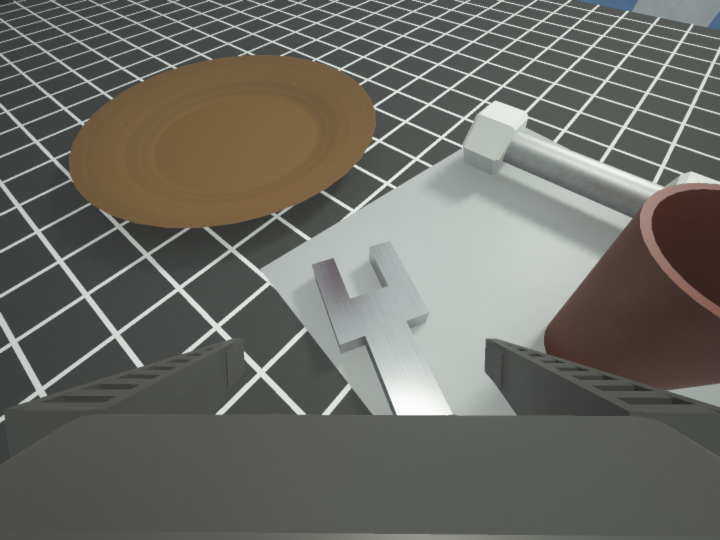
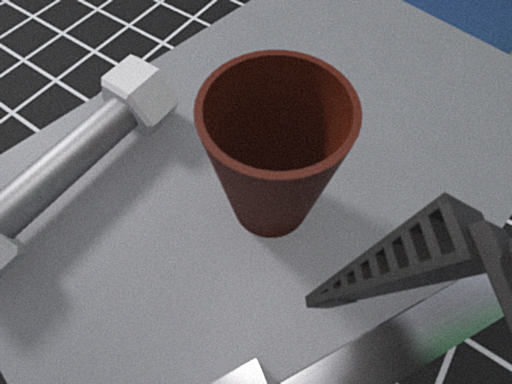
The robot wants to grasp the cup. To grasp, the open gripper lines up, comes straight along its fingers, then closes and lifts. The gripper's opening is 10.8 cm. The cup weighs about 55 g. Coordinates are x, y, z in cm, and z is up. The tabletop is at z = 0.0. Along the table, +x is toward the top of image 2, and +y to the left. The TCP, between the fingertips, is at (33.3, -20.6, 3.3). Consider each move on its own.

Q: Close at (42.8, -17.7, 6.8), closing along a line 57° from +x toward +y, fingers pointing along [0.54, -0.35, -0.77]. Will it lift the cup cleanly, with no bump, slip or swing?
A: No.

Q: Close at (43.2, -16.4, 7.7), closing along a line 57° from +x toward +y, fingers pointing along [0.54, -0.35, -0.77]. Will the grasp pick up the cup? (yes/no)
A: no

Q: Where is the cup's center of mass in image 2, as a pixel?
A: (273, 167)

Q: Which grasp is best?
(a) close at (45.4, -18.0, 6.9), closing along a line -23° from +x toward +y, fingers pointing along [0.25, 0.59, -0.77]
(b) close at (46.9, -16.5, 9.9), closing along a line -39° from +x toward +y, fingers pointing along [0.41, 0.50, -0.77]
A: (a)

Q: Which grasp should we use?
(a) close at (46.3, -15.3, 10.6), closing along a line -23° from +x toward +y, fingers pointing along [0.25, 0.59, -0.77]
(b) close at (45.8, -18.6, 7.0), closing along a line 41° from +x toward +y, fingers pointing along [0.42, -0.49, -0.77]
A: (b)

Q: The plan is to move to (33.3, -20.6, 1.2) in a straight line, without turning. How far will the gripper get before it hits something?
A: All the way
